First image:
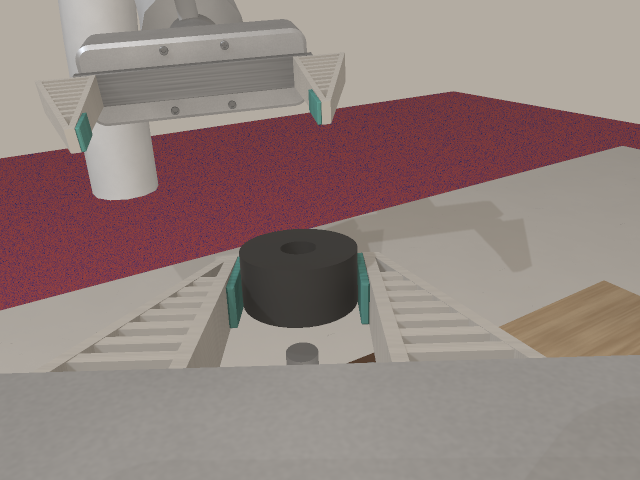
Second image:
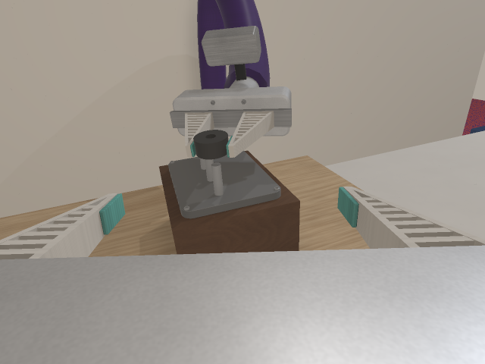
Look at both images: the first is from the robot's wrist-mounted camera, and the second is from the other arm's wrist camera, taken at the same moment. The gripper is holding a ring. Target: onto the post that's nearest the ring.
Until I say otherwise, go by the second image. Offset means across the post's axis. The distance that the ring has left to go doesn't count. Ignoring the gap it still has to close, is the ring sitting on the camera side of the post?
Yes

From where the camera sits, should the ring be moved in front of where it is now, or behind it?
behind

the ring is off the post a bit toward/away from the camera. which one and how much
toward, 4 mm

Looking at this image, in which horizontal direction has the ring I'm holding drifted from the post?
To the left.

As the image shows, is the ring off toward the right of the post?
No

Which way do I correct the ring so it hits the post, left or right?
right

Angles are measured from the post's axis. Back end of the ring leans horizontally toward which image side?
Left

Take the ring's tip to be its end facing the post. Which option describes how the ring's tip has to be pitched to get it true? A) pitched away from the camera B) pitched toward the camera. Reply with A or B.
B
